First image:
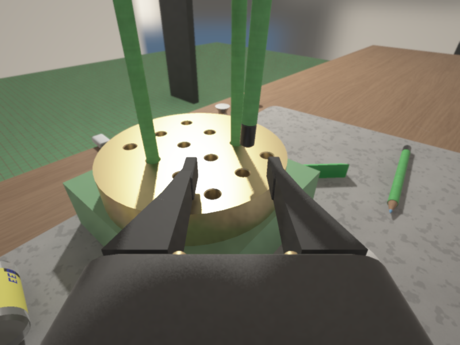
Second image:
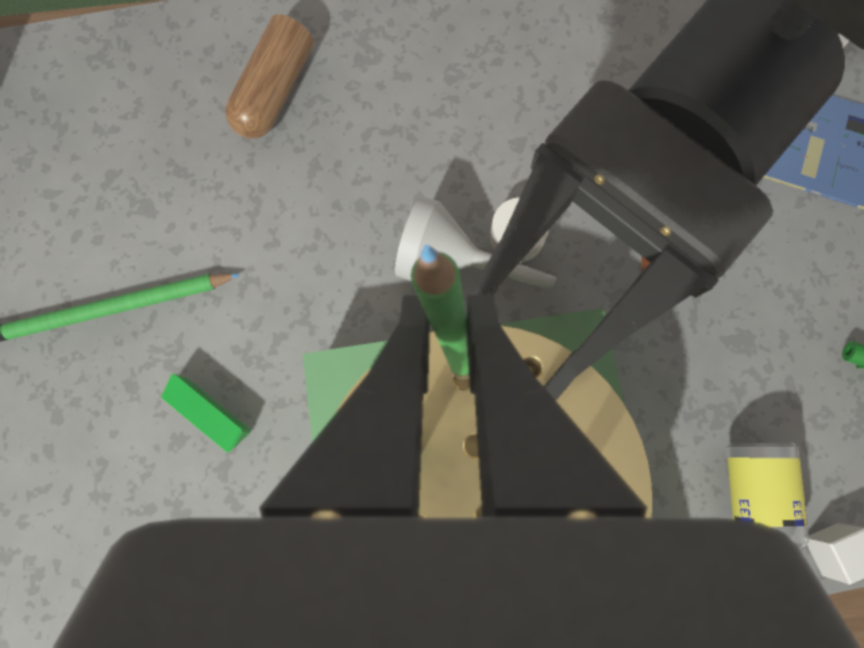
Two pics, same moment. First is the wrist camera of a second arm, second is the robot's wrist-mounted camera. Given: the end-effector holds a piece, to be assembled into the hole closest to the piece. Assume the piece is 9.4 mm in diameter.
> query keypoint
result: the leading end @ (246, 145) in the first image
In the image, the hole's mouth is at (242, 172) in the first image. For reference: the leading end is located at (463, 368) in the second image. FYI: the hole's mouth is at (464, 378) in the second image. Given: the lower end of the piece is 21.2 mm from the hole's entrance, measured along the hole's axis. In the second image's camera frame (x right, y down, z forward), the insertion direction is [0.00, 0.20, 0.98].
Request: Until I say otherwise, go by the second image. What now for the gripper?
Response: Swing the piece's upper end 4° to the right, pivoting on its leading end. Move the piece 1.5 mm to the right and 1.2 mm toward the bottom of the picture. Then guide it straight in.
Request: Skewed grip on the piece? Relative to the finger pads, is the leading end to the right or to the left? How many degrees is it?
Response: right, 4°
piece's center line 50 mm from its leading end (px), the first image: (255, 60)
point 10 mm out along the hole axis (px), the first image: (243, 160)
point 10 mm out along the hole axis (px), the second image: (465, 375)
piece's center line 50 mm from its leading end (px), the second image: (456, 347)
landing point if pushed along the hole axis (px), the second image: (461, 375)
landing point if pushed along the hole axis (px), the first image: (245, 172)
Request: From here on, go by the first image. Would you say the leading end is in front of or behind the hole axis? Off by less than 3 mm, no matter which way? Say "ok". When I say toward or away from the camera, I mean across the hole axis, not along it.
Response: ok
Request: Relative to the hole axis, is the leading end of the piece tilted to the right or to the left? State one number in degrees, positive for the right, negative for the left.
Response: -3
